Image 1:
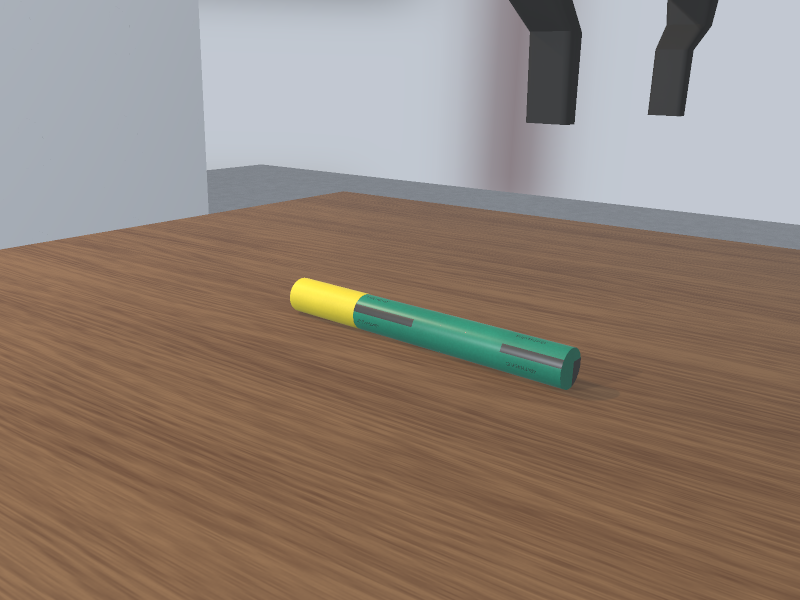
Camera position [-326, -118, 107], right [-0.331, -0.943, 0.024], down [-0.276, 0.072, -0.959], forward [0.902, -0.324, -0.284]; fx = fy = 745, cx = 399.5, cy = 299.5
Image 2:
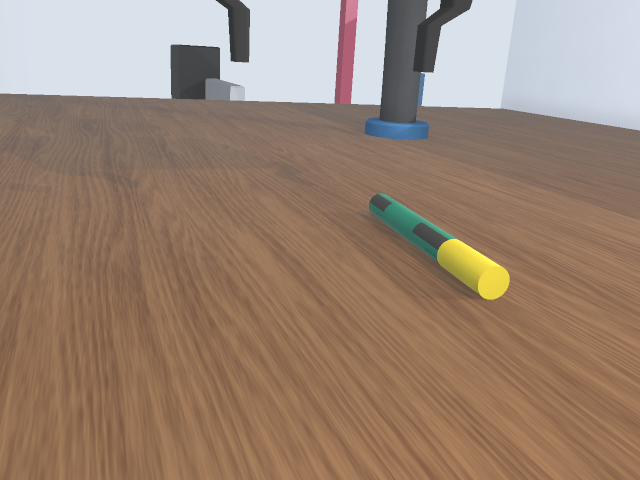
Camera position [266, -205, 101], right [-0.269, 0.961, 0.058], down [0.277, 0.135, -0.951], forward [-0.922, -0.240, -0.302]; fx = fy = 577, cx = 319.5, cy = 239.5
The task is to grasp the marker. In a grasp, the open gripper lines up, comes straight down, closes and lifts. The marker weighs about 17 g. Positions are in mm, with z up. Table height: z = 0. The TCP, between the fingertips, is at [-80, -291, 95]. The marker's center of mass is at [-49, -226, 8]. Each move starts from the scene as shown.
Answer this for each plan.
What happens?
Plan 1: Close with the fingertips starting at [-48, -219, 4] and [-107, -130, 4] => A finger hits the marker on the way in.
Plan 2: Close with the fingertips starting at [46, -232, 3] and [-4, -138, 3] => The fingers miss it, and close on air.
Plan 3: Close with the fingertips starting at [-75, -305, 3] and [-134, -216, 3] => It's held firmly, and lifts cleanly.
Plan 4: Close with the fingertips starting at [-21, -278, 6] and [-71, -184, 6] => It's held firmly, and lifts cleanly.
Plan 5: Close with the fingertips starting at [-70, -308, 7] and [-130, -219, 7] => It's held firmly, and lifts cleanly.
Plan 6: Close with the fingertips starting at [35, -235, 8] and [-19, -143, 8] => It's held firmly, and lifts cleanly.
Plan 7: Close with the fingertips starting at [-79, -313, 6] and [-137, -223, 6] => It's held firmly, and lifts cleanly.
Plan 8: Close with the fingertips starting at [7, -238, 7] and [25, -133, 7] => A finger catches its edge, and pushes it aside.
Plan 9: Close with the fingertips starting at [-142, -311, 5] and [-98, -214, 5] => A finger catches its edge, and pushes it aside.
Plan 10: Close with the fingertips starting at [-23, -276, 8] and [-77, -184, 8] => It's held firmly, and lifts cleanly.
